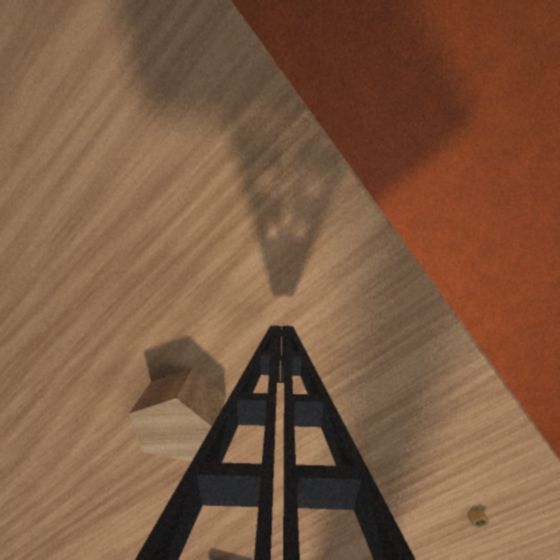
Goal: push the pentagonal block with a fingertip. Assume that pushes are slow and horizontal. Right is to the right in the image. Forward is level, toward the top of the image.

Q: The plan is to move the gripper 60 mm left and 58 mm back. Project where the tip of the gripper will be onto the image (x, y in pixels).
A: (189, 411)

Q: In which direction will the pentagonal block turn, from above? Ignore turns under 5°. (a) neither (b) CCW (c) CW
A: a

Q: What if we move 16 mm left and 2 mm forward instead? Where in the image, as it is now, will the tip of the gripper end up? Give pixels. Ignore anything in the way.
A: (253, 329)
